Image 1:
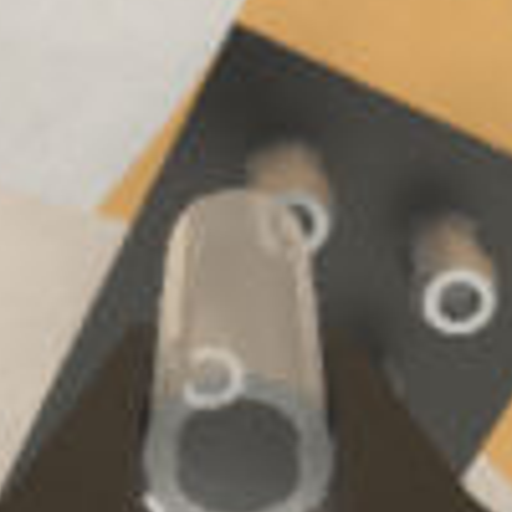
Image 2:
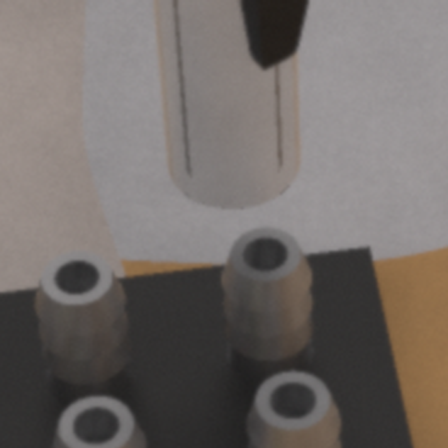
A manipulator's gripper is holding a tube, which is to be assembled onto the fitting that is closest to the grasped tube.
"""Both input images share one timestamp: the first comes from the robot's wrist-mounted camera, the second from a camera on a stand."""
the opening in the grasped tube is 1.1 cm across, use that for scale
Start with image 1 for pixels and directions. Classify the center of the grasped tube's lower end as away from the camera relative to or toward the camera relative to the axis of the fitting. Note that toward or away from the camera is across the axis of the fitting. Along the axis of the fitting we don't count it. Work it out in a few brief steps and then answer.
Image 1: leading end at [238, 254], fitting at [292, 224]
Image 2: leading end at [234, 161], fitting at [265, 254]
Let g be the gap along the axis, d the offset away from image 1's camera, and s the offset to the right in image 1
s ≈ -6.3 mm
In image 1 it looks 2.6 mm out along the axis: 0.36 g + 0.93 d + 0.05 s = 2.6
In image 2 it looks 10.6 mm out along the axis: 0.67 g - 0.43 d - 0.61 s = 10.6
Solving: g = 9.7 mm, d = -0.6 mm
Answer: Toward
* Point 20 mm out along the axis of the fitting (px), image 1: [299, 293]
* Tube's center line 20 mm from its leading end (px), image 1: [238, 331]
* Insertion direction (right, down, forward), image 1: [0.02, -0.34, 0.94]
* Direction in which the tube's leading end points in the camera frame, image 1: [0.02, -0.34, 0.94]
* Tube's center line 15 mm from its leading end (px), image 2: [228, 66]
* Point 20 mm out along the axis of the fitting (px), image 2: [259, 131]
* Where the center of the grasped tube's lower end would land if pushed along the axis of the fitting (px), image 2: [237, 220]
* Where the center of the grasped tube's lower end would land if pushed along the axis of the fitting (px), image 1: [237, 222]
